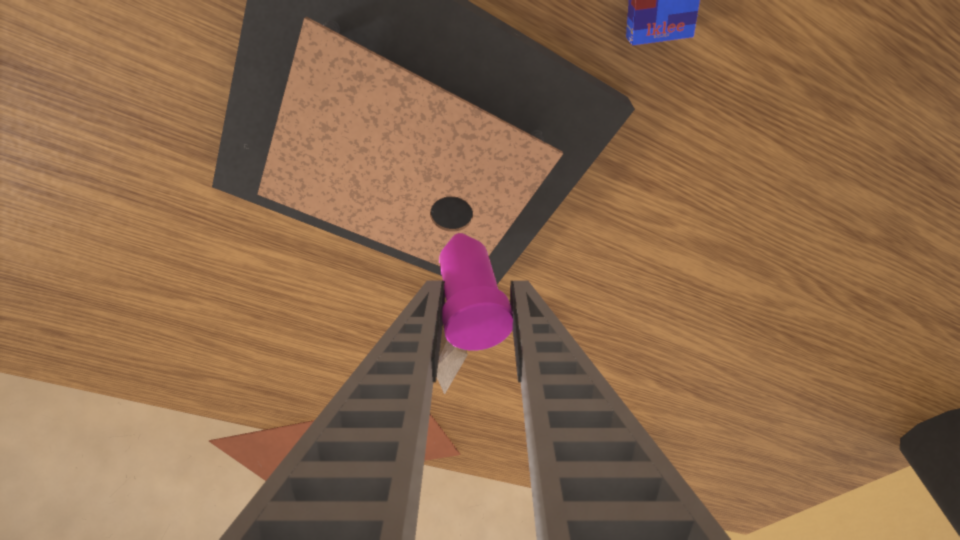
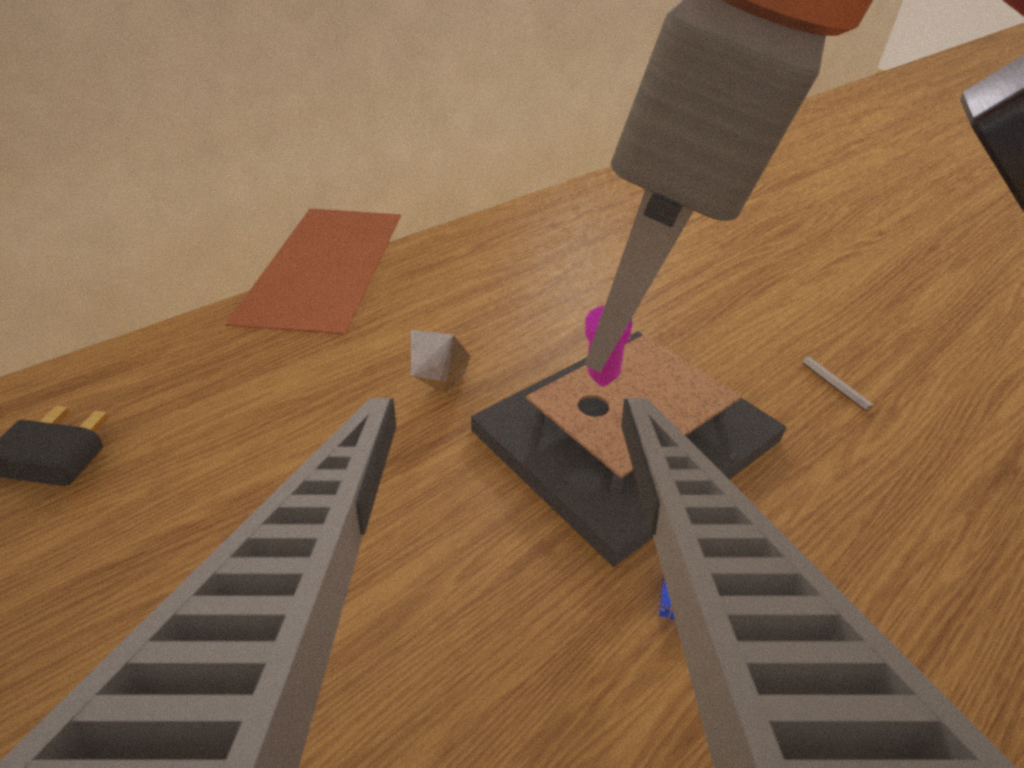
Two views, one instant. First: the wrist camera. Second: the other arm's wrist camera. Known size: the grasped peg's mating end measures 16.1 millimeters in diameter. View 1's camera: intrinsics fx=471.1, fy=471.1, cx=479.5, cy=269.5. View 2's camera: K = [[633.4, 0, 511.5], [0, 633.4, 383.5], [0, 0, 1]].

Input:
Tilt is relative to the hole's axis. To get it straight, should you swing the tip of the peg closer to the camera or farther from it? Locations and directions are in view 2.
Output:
closer
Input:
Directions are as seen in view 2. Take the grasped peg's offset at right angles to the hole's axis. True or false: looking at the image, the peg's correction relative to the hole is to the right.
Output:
False
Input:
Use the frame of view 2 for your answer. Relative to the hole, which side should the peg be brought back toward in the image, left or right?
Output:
Left
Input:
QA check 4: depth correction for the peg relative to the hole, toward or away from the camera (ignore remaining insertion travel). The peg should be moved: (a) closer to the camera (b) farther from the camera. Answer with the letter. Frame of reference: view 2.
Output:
b
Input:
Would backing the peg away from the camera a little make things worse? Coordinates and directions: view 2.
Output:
No
